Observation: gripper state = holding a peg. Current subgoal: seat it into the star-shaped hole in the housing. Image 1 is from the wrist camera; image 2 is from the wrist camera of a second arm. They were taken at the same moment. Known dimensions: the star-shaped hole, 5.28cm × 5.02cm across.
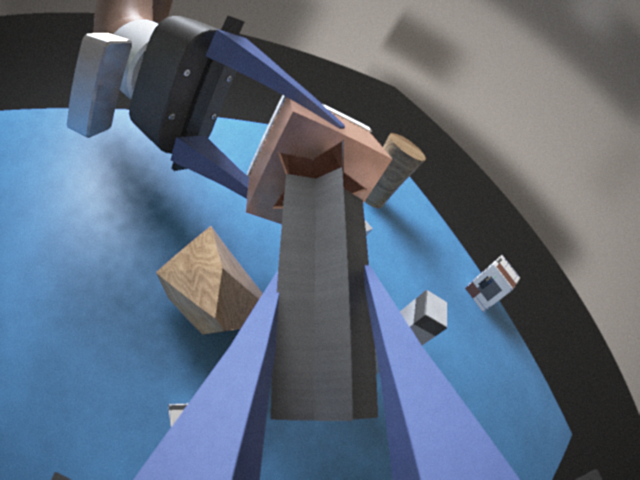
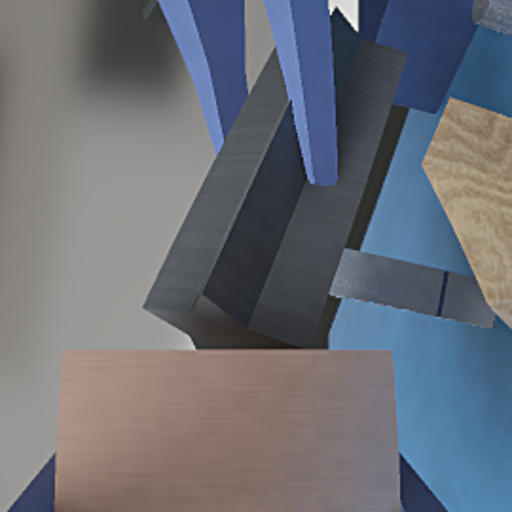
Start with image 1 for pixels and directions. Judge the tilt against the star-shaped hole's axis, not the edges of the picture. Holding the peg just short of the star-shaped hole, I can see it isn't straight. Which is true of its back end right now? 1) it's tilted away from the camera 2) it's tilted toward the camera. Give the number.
1
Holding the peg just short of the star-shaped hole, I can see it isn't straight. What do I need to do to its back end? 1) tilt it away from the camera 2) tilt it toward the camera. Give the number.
2
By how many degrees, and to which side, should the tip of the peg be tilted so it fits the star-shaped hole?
12.1° to the left
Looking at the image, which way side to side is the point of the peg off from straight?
Right
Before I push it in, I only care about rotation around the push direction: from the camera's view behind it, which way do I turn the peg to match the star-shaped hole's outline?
Clockwise
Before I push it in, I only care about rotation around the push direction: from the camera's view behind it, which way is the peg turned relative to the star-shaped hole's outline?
Counterclockwise
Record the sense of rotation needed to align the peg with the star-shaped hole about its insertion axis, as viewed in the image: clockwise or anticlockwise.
clockwise
